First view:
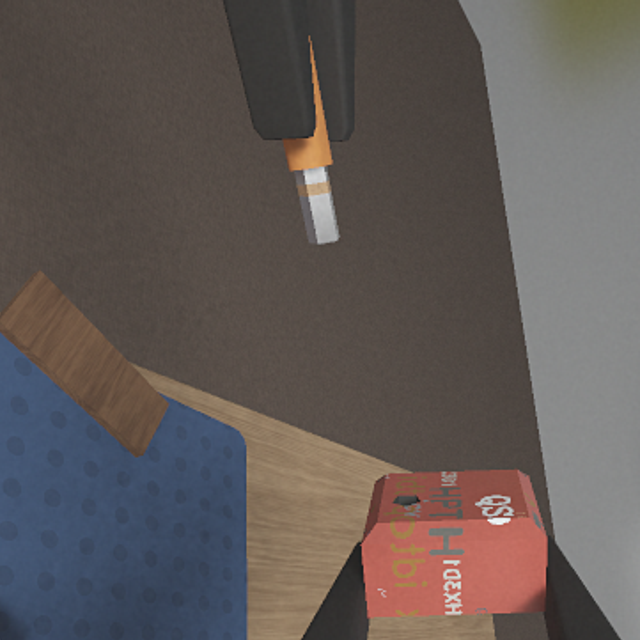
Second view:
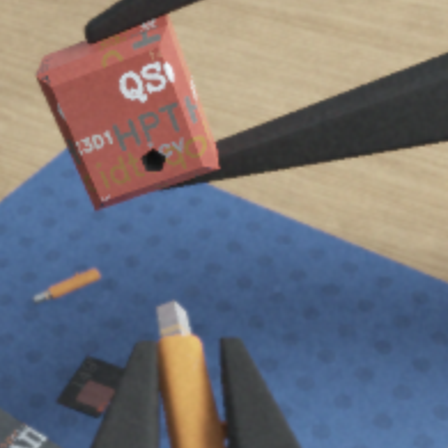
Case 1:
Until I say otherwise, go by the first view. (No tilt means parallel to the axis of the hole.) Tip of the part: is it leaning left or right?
Right.
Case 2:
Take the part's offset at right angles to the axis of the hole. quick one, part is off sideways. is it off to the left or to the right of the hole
to the left
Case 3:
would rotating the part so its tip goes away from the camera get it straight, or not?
no
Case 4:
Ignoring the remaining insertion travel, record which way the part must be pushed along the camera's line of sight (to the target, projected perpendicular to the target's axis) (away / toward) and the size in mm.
Toward, 1.7 mm
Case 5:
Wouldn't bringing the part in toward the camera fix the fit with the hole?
Yes
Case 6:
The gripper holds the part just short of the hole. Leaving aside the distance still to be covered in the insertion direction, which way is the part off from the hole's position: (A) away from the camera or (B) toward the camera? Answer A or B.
A
